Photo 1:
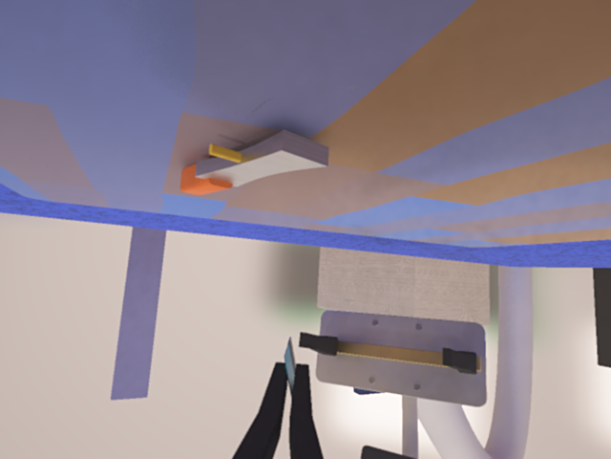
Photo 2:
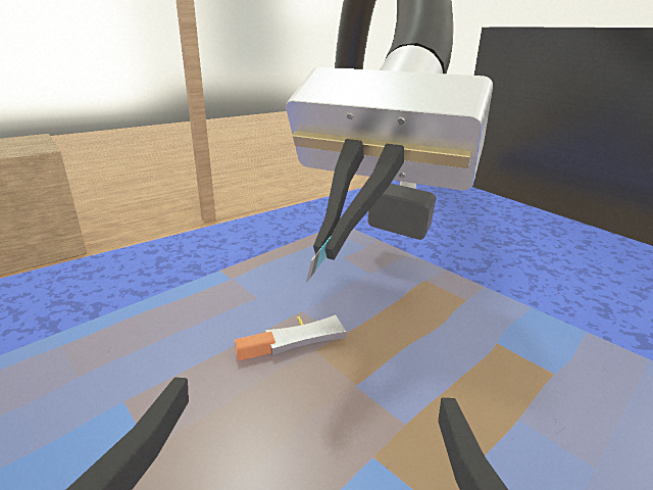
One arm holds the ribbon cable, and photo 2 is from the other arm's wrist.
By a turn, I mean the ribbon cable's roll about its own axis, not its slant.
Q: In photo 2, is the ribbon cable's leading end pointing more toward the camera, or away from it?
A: Toward

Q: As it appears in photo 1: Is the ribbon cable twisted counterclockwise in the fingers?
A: Yes
